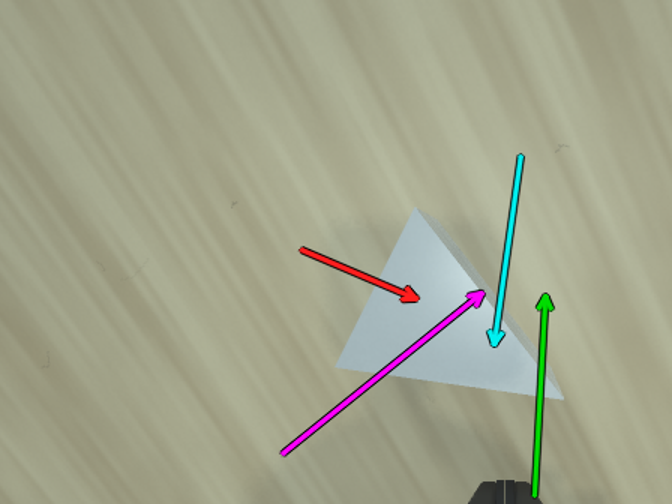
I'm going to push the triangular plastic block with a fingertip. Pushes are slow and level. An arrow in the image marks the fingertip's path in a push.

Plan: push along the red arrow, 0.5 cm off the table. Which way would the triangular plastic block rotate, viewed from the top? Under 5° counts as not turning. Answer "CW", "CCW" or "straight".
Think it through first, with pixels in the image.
The push goes from (302, 250) to (415, 298).
In the image, it goes mostly right.
The center of mass is at (447, 318). Projected to the push's height, it's at (452, 313).
The push's line passes through the center of mass.
Pushing right, through the center of mass, slides it with almost no turn.
Answer: straight
